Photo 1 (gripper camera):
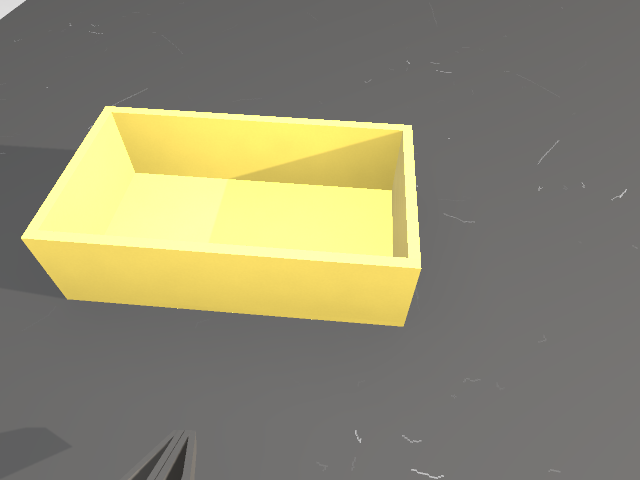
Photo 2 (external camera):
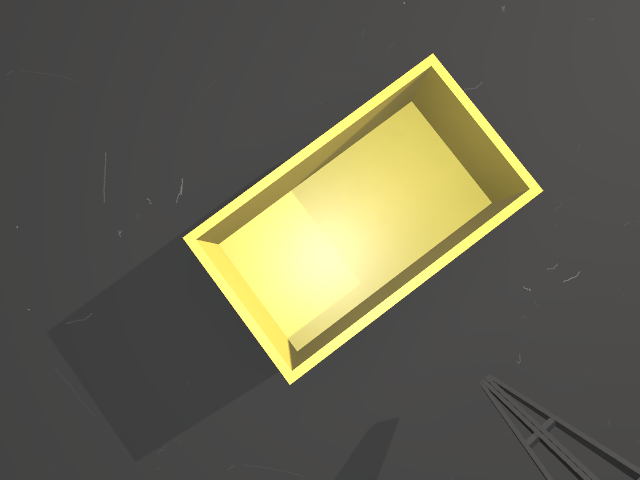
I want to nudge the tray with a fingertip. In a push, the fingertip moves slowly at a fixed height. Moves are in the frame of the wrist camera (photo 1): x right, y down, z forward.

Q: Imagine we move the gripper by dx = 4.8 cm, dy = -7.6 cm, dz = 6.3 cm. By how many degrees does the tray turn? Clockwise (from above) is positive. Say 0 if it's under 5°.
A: -34

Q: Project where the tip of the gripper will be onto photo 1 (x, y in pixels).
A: (344, 193)

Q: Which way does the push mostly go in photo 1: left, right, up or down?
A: up
